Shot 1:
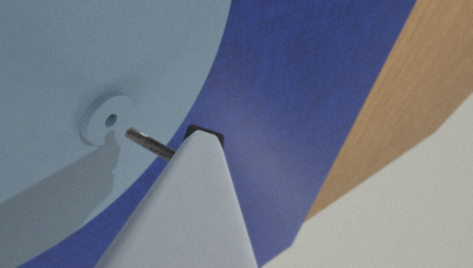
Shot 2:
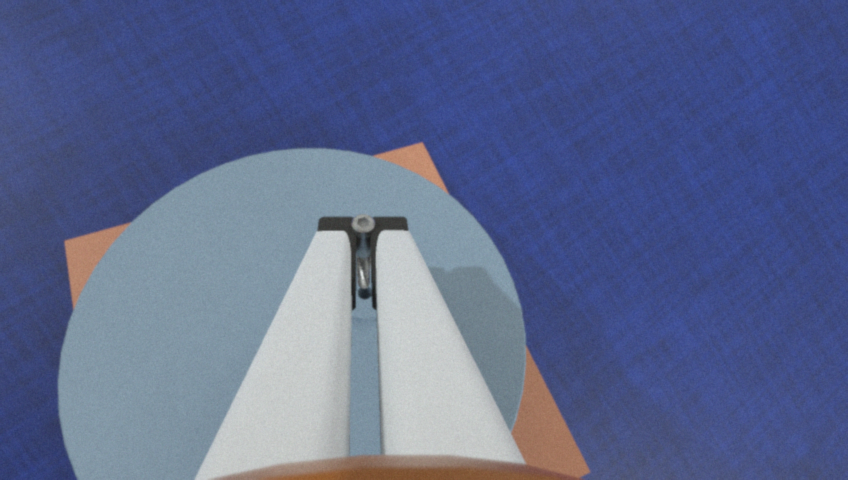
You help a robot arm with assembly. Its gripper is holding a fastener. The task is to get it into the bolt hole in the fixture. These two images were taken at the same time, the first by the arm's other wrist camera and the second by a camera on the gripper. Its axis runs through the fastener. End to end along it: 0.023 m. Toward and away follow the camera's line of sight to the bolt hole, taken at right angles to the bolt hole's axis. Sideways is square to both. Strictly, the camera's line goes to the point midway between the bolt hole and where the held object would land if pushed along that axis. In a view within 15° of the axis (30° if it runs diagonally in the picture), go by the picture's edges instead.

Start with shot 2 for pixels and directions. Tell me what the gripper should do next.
Swing the fastener's tail end 8 degrees to the near side, pivoting on its tip. Then slide it straight in.
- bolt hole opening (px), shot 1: (111, 120)
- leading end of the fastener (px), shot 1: (129, 131)
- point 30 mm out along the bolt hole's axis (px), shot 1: (215, 192)
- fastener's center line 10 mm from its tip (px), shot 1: (165, 152)
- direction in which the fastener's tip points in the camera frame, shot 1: [-0.87, -0.47, 0.13]
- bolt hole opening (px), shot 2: (364, 292)
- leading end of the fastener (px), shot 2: (363, 283)
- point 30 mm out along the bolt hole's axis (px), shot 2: (363, 231)
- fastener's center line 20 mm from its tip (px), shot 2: (363, 232)
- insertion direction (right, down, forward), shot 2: [-0.09, 0.48, 0.88]
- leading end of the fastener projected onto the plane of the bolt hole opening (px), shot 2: (364, 292)
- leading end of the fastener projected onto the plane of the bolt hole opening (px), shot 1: (111, 120)
